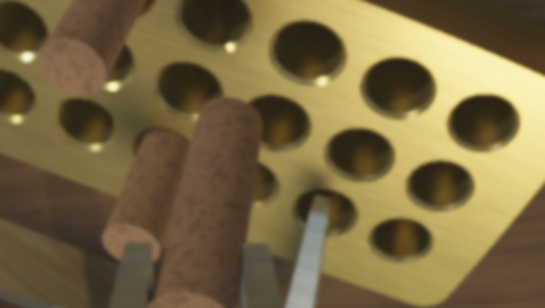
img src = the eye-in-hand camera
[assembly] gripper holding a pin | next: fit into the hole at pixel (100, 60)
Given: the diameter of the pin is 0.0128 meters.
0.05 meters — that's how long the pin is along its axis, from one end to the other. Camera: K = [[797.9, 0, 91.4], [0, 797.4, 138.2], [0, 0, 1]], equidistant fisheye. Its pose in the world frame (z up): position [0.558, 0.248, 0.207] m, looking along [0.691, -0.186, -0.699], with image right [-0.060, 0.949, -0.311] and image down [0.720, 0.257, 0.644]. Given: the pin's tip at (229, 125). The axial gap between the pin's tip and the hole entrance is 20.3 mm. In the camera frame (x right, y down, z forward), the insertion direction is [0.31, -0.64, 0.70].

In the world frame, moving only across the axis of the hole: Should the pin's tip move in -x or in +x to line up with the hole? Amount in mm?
+x, 8.8 mm

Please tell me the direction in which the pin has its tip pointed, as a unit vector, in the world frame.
[0.10, -0.06, -0.99]

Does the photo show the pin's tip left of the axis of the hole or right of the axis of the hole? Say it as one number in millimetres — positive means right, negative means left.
29.5

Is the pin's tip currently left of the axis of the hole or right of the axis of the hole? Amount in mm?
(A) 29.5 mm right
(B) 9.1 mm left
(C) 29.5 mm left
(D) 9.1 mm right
A

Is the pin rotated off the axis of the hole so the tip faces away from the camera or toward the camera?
Away

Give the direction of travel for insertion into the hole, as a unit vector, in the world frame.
[0.00, 0.00, -1.00]

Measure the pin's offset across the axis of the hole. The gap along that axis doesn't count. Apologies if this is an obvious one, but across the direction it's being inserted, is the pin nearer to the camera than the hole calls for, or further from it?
nearer

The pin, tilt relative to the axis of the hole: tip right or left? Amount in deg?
Left, 2°

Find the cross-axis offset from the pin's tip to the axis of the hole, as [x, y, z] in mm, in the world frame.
[8.8, -31.6, 0.0]
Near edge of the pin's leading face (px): (242, 100)
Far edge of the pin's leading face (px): (217, 149)
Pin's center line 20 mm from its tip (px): (216, 192)
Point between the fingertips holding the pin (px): (196, 255)
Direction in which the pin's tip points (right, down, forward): [0.25, -0.58, 0.78]
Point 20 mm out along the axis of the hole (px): (70, 116)
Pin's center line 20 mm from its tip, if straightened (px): (207, 199)
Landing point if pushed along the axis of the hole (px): (247, 63)
